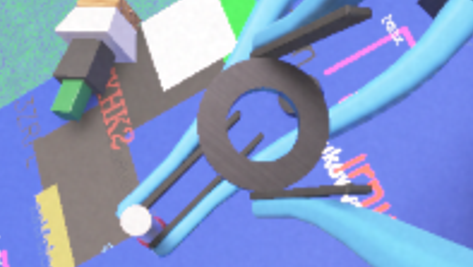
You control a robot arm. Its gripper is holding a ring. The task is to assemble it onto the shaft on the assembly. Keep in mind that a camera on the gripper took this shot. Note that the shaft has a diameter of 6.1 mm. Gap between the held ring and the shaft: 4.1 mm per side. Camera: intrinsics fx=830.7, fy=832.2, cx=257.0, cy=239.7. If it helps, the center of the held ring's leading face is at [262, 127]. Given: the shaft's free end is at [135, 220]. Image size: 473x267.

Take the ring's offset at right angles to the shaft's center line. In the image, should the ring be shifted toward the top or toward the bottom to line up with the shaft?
Toward the bottom

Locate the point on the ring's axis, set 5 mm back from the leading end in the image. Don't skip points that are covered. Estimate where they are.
[263, 124]

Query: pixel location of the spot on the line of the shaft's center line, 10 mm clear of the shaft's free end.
[131, 216]

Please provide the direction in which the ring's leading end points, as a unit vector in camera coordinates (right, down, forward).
[-0.05, -0.02, 1.00]

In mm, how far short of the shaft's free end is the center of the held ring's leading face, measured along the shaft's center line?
Can't tell exactly when looking along the axis: about 0 to 18 mm. A look from the side would help.

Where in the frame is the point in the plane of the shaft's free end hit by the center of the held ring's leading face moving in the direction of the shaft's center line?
[260, 133]

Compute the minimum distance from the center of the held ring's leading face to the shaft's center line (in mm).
31.2 mm
